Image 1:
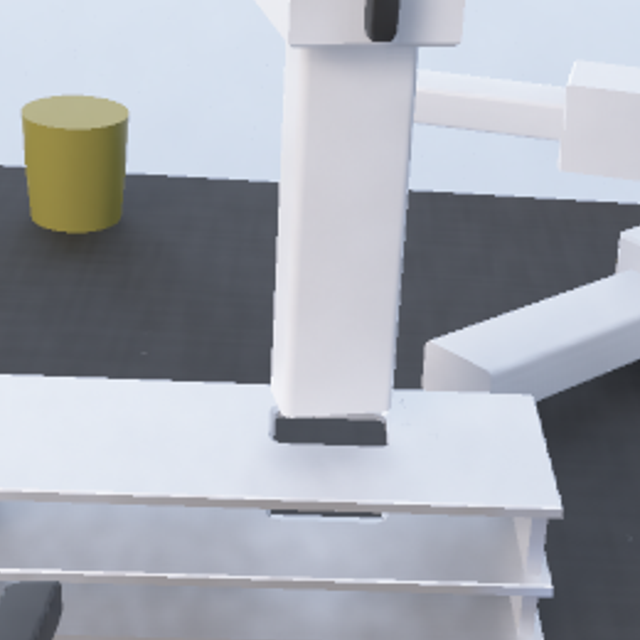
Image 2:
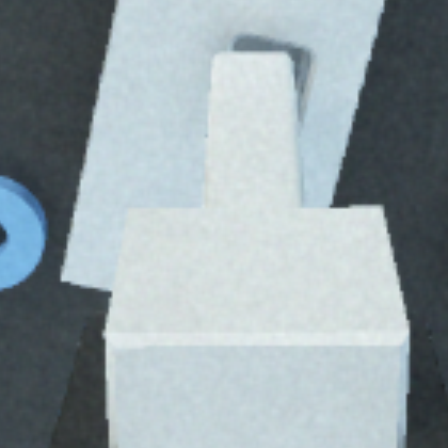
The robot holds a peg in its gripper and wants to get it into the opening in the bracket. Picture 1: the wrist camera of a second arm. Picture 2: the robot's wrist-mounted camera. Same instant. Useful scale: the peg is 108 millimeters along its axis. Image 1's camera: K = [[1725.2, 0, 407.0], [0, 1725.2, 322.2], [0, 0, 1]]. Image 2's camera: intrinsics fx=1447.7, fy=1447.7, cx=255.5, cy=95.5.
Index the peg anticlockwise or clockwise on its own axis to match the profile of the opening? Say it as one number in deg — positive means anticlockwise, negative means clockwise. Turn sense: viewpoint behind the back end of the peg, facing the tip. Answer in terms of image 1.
-13
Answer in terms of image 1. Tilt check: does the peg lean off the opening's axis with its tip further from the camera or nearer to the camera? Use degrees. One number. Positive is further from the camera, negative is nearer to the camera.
0
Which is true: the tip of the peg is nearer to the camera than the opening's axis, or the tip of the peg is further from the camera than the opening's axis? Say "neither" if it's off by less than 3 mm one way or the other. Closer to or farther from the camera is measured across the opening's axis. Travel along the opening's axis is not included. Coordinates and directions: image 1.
neither
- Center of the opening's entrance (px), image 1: (330, 425)
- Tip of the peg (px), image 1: (330, 398)
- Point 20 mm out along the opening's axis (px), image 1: (336, 334)
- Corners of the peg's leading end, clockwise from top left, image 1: (268, 386), (375, 379), (393, 410), (283, 418)
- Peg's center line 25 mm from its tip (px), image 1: (337, 281)
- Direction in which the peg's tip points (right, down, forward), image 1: [-0.07, 0.91, 0.42]
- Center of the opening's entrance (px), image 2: (261, 103)
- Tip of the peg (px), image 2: (252, 112)
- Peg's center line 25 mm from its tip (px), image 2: (253, 166)
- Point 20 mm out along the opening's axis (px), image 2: (261, 143)
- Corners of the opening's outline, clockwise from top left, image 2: (235, 36), (315, 53), (286, 168), (208, 152)
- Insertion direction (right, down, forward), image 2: [0.00, -0.33, 0.94]
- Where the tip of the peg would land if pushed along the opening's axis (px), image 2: (252, 99)
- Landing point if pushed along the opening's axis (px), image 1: (328, 429)
